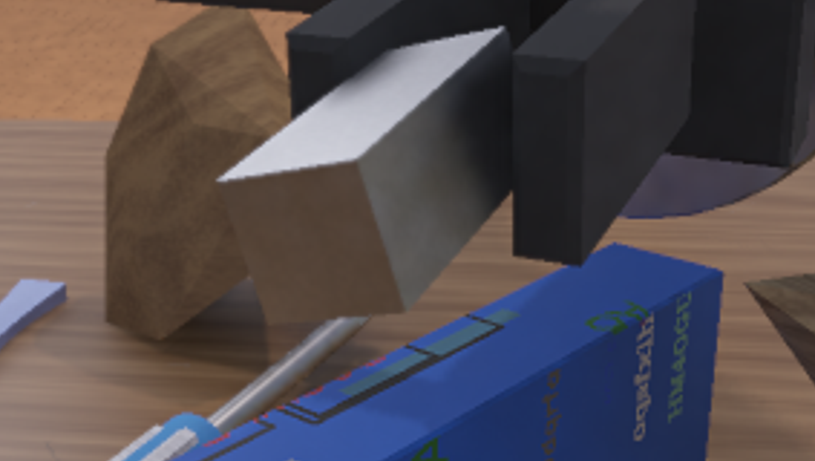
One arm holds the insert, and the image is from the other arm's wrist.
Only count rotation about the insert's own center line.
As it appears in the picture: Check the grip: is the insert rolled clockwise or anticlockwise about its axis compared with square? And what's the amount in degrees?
16° anticlockwise
